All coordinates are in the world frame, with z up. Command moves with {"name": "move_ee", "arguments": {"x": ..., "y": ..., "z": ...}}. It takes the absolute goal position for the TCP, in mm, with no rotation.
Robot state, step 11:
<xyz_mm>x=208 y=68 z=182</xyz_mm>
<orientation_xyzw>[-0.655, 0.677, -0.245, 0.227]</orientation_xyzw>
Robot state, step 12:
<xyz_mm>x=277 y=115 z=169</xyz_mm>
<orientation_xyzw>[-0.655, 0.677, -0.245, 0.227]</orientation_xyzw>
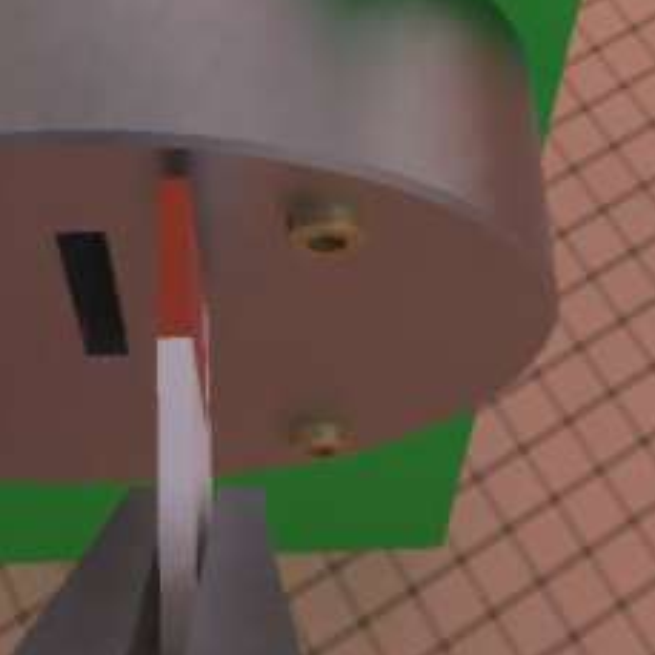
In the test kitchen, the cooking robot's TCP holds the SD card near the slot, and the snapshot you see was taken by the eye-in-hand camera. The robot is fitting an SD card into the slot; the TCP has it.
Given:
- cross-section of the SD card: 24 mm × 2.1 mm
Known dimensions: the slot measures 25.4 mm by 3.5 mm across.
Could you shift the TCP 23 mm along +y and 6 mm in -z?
{"name": "move_ee", "arguments": {"x": 277, "y": 138, "z": 163}}
